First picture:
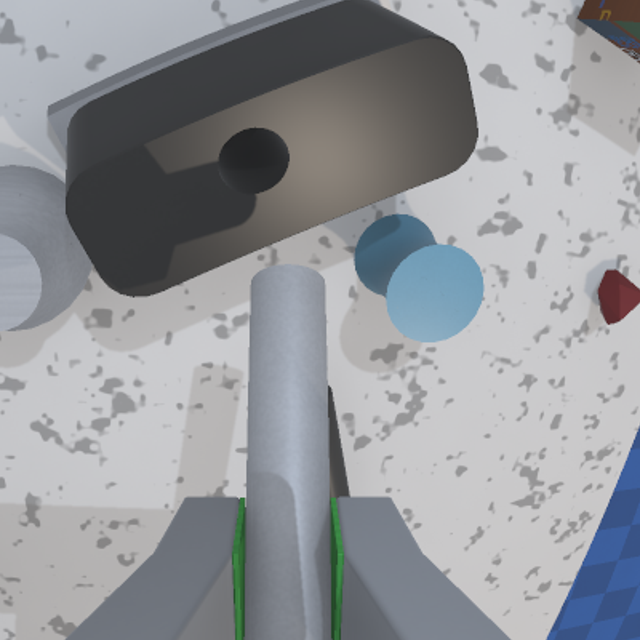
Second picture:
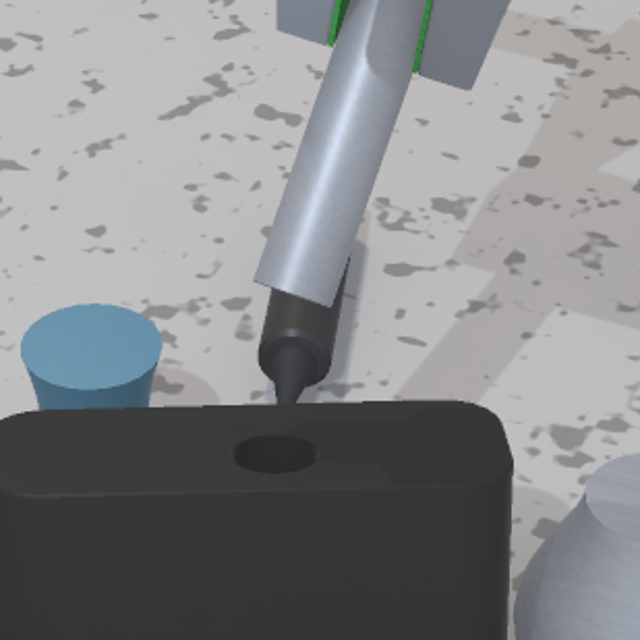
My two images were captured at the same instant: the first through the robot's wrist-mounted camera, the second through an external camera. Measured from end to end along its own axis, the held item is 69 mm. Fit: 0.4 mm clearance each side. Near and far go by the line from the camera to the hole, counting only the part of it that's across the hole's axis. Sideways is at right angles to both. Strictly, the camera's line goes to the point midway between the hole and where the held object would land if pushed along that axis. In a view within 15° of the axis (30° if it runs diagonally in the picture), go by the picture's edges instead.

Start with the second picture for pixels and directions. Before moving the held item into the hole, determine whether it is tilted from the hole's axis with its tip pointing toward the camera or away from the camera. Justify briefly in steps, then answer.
If it were straight, the held item would be seen about 68° from end-on
It's seen about 91° from end-on
Its back end leans 91 - 68 = 23° away from the camera, so its tip points toward the camera
Answer: toward

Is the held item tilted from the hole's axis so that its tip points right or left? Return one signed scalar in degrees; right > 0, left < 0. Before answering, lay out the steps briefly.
Tip at [291, 294]
30 mm back along its center line: [352, 121]
If it were straight, that would be at [291, 120]
The difference has a component of 62.1 px right
At about 6.21 px/mm, that's 62.1 / 6.21 = 10.0 mm
Its back end leans asin(10.0 / 30) = 19° that way, so its tip points left
Answer: -19

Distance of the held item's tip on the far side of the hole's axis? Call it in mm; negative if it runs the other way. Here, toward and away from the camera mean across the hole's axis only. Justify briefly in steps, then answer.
The second picture: tip at [291, 294], hole at [275, 453]
The first picture: tip at [288, 284], hole at [253, 161]
Let g be the gap along the axis, d the offset away from the second picture's camera, and s the offset to the right in the second picture
s ≈ 2.8 mm
In the second picture it looks 26.2 mm out along the axis: 0.9 g + 0.44 d = 26.2
In the first picture it looks 22.5 mm out along the axis: 0.43 g + 0.89 d - 0.17 s = 22.5
Solving: g = 21.6 mm, d = 15.4 mm
Answer: 15.4
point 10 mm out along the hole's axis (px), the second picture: [274, 397]
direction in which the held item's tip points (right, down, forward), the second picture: [-0.33, 0.94, 0.05]
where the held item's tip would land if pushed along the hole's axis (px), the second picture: [292, 413]
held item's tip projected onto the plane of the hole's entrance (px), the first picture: [261, 230]

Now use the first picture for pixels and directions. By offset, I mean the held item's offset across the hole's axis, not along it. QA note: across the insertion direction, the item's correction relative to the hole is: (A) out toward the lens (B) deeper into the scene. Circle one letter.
A

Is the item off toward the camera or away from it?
away
